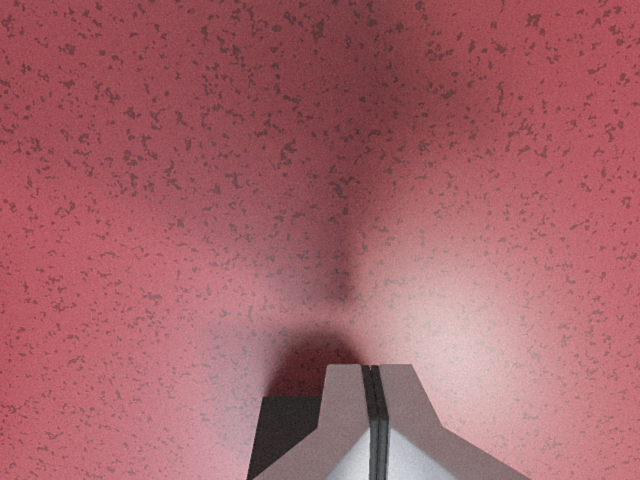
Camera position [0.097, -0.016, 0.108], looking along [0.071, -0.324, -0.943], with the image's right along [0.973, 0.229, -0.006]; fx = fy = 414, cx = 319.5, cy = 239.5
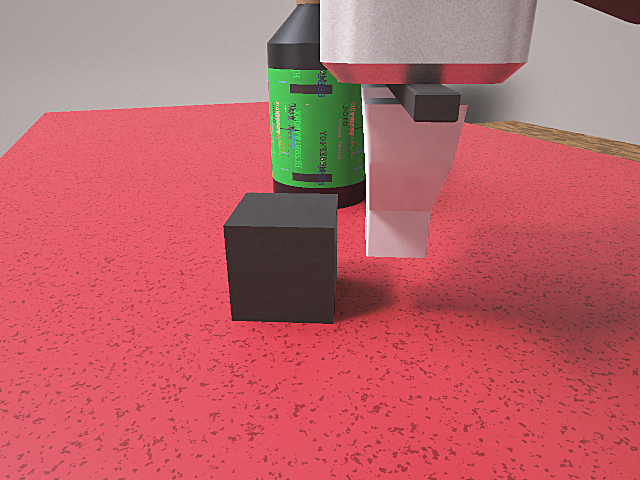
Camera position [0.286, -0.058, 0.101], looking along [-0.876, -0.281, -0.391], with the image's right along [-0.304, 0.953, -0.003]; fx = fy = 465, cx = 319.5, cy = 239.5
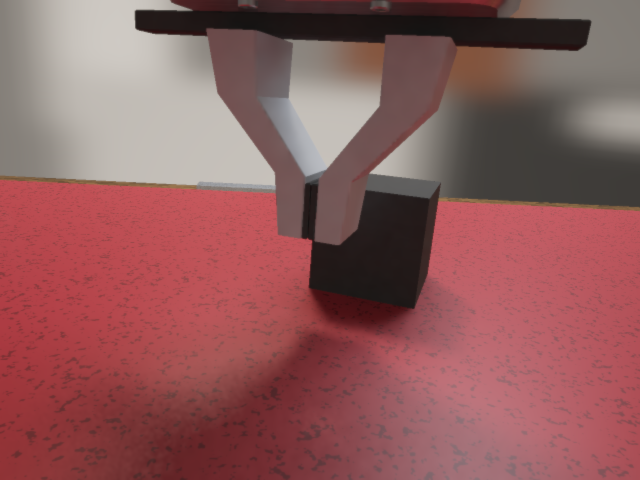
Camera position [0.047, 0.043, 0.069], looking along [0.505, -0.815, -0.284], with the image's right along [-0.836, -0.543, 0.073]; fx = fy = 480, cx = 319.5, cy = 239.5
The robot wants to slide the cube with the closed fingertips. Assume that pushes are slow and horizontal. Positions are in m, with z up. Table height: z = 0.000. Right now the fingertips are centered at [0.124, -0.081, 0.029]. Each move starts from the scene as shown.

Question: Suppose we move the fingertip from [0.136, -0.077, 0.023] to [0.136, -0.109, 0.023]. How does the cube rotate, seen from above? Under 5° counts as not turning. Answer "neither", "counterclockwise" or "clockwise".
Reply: clockwise

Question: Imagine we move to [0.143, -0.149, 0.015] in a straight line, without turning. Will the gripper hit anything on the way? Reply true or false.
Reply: true

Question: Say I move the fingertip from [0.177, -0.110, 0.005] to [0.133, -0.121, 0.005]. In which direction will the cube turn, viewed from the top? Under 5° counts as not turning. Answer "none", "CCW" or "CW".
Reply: none

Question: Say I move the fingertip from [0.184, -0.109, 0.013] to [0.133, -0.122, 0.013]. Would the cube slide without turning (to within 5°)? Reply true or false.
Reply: true

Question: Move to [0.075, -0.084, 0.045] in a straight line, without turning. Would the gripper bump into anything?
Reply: No

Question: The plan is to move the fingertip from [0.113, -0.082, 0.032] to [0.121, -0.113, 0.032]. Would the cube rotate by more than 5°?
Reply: No.

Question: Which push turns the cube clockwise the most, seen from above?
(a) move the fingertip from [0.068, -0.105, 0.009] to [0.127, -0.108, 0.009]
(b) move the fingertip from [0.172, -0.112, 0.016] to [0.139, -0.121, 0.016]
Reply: (a)

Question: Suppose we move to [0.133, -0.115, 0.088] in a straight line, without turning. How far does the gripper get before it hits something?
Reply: All the way

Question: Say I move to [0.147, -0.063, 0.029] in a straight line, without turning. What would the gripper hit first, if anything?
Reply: Nothing
